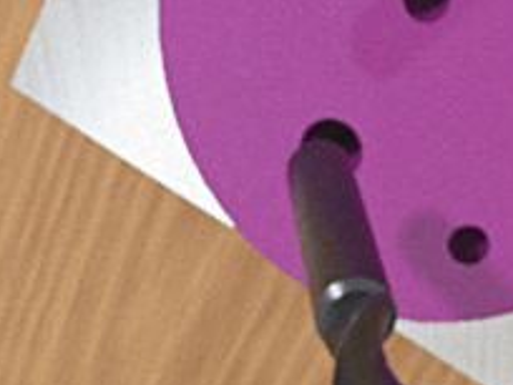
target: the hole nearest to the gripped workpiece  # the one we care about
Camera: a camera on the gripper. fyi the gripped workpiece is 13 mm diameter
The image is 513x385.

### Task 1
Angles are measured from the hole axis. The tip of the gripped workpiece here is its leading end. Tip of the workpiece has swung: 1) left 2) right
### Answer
1
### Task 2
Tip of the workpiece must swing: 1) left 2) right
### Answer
2
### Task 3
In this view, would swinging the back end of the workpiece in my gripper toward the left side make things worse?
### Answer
No
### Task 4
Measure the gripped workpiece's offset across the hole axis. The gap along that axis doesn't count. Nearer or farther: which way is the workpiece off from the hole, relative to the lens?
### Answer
Nearer
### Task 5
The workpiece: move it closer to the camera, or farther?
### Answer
Farther
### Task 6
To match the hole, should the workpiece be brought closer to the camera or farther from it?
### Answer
Farther
